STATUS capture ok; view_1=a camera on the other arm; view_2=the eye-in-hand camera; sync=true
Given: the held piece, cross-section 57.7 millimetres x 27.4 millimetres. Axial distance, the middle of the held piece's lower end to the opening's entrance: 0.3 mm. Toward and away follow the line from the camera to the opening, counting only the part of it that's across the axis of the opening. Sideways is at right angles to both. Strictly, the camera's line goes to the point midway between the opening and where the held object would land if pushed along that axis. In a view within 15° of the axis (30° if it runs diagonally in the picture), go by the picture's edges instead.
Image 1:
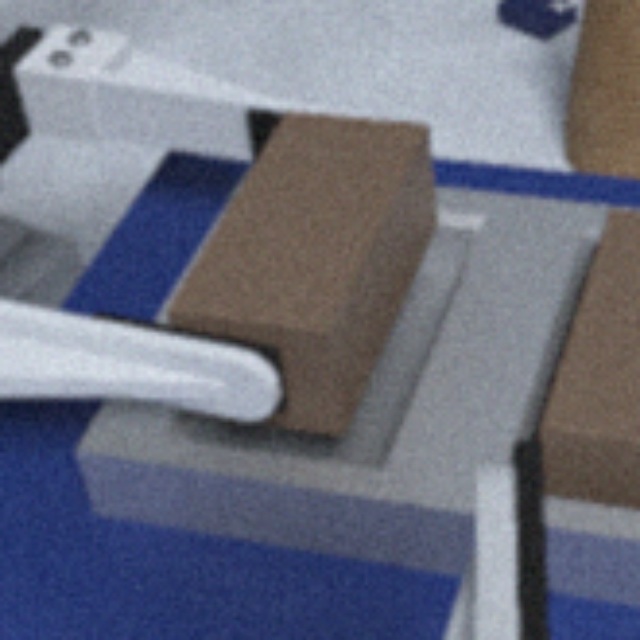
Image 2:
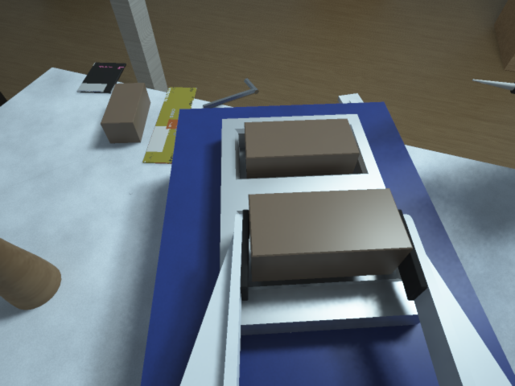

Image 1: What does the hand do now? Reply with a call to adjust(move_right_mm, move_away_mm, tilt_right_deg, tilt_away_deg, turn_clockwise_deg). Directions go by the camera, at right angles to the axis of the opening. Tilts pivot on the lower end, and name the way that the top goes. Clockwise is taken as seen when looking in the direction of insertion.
adjust(2.4, -1.1, 0, 0, 0)
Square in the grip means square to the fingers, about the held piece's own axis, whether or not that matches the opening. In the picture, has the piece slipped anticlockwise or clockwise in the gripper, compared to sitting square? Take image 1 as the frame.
anticlockwise
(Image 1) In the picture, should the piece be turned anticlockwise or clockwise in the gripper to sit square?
clockwise
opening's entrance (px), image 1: (336, 318)
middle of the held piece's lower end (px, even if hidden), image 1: (322, 315)
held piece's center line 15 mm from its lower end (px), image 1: (312, 250)
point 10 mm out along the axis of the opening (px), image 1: (330, 275)
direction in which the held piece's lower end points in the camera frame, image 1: [0.06, 0.74, 0.67]
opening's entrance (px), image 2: (315, 243)
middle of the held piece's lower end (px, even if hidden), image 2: (316, 248)
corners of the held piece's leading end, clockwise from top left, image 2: (250, 225), (372, 219), (389, 273), (253, 281)
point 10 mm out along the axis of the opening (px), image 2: (318, 231)
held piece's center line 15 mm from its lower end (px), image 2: (322, 231)
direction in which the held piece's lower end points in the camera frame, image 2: [-0.01, 0.60, 0.80]
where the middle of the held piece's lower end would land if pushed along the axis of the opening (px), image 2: (316, 248)
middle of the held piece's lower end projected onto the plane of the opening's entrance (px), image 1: (323, 317)
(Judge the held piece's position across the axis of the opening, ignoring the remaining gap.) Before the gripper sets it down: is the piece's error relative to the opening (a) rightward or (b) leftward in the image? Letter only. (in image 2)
a
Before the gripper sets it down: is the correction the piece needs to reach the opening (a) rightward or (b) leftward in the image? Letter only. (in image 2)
b
